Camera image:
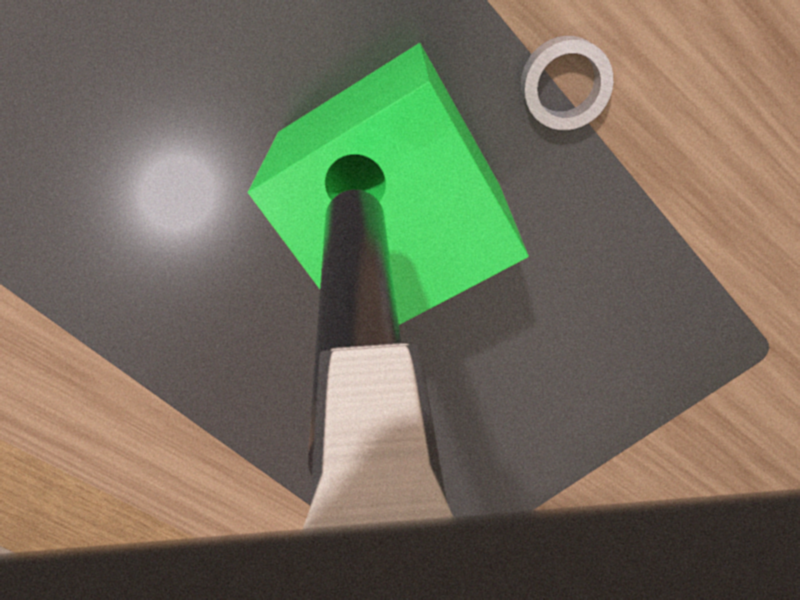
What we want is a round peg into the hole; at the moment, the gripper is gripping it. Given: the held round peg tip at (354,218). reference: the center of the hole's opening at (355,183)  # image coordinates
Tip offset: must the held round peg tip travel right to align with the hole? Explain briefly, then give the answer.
Tip at (354,218), hole at (355,183)
Gap along the axis ≈ 37.0 mm
Pushed straight in, it lands at (359,175)
Its miss has a component of 3.3 px right
Scale that way ≈ 3.07 px/mm
Offset = 3.3 / 3.07 = 1.1 mm
Answer: No

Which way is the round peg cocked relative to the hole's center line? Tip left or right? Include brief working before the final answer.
Tip at (354,218)
50 mm back along its center line: (357,303)
If it were straight, that would be at (345,305)
The difference has a component of 12.0 px right
At about 4.61 px/mm, that's 12.0 / 4.61 = 2.6 mm
Its rear end leans asin(2.6 / 50) = 3° that way, so its tip points left
Answer: Left

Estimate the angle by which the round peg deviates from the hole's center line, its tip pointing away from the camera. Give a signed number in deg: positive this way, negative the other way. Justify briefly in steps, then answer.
If it were straight, the round peg would be seen about 22° from end-on
It's seen about 22° from end-on
Its rear end leans 22 - 22 = 0°
Answer: 0

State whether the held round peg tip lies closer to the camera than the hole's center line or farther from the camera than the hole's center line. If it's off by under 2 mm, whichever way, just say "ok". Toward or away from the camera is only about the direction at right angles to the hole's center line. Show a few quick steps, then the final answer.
Tip at (354,218), hole at (355,183)
Gap along the axis ≈ 37.0 mm
Pushed straight in, it lands at (359,175)
Its miss has a component of 9.1 px closer to the camera
Scale that way ≈ 2.93 px/mm
Offset = 9.1 / 2.93 = 3.1 mm
Answer: Closer
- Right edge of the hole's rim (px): (385,187)
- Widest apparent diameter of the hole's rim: 62 px
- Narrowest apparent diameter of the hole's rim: 58 px
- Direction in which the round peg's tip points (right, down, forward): [-0.07, -0.47, 0.88]
